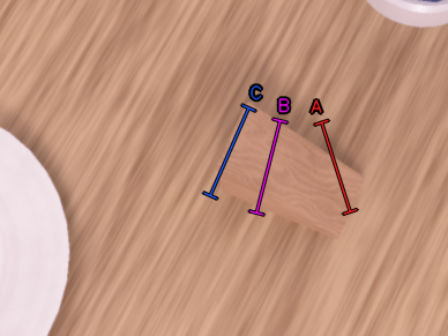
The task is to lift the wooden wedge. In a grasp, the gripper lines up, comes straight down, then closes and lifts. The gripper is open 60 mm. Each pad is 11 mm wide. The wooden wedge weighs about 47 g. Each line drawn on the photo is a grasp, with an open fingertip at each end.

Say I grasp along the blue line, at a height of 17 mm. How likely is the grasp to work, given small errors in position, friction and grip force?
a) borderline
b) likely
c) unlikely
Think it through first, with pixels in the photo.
Open fingertips: (210, 195) and (248, 108)
Way in: clear.
The fingers overlap it by 27 mm from their tips.
Width at the pads: 41 mm
Once gripped, the pads press on it head-on.
Weight: about 47 g
Center of mass: (276, 169), 27 mm horizontally from the middle of where it's gripped
The pads can hold that.
Answer: b
